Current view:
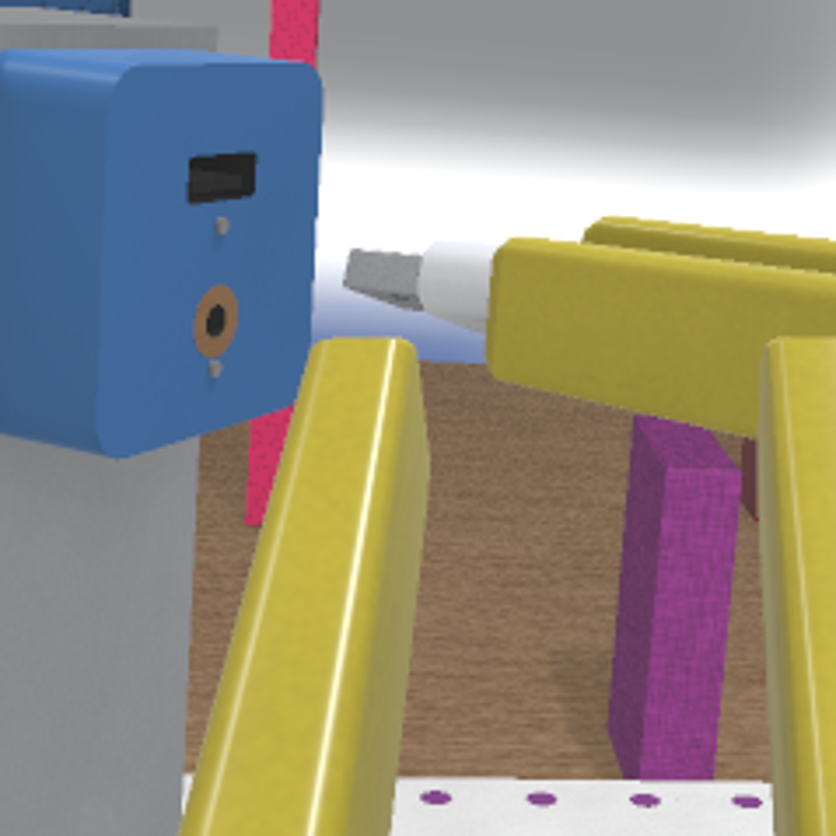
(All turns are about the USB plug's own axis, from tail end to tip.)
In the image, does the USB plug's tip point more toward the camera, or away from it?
away
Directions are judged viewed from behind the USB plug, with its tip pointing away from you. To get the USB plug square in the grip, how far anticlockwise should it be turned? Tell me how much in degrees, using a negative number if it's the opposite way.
19
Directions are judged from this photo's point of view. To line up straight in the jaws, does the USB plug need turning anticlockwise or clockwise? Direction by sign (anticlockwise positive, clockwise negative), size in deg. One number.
19
